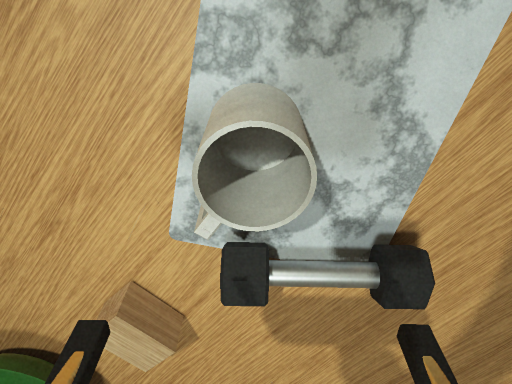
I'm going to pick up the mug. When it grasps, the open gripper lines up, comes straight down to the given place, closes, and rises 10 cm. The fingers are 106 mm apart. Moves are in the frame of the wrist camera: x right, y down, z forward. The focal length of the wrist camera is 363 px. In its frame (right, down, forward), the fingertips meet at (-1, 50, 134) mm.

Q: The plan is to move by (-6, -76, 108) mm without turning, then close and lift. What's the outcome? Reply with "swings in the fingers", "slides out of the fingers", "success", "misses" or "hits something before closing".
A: success
